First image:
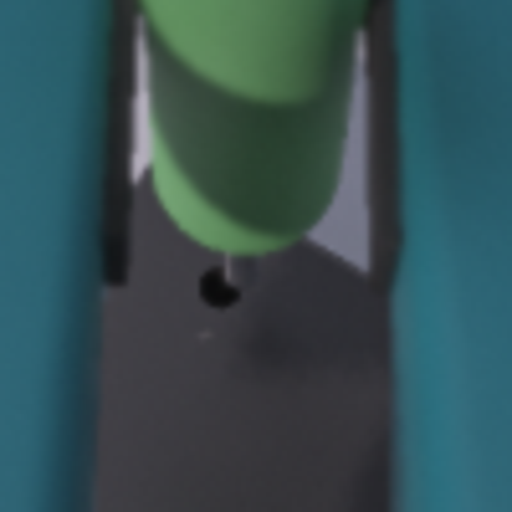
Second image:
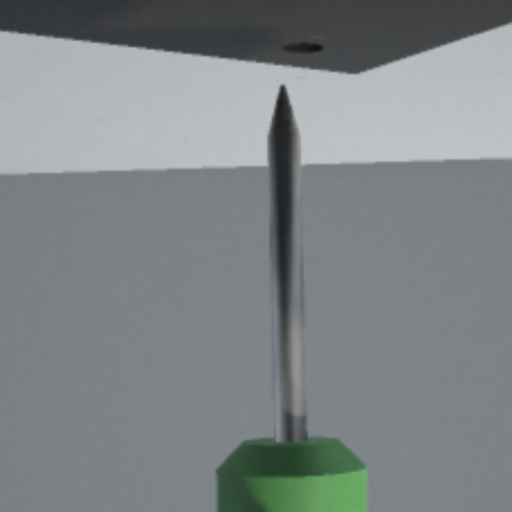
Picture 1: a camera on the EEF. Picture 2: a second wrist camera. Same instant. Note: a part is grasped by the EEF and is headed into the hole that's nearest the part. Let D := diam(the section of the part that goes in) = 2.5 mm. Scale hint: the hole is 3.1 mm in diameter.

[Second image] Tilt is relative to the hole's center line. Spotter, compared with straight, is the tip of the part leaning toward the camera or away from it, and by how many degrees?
Away from the camera, 6°
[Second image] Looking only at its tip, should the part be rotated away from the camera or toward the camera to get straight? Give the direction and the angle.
Toward the camera, 6°
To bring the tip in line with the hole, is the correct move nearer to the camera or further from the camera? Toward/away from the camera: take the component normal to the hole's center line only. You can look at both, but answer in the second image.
further
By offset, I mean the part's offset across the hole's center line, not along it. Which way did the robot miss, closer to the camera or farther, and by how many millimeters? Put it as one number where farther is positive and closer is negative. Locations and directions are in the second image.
-1.0 mm
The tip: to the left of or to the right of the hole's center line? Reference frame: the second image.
left
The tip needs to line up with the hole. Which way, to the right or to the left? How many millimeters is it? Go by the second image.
1.5 mm right
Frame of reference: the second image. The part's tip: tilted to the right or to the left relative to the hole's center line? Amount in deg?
1° left
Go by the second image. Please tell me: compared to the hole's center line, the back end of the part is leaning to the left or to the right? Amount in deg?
1° right
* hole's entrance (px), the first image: (220, 287)
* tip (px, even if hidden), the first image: (242, 285)
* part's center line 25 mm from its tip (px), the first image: (246, 173)
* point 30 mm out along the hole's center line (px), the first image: (229, 98)
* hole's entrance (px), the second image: (302, 48)
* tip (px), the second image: (282, 85)
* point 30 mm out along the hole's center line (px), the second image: (305, 447)
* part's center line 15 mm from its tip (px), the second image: (287, 291)
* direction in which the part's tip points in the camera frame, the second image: [-0.02, -1.00, -0.05]
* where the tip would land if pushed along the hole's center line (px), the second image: (282, 45)
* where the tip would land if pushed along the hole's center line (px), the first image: (241, 301)
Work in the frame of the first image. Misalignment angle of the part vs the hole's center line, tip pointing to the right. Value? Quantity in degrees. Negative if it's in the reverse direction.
1
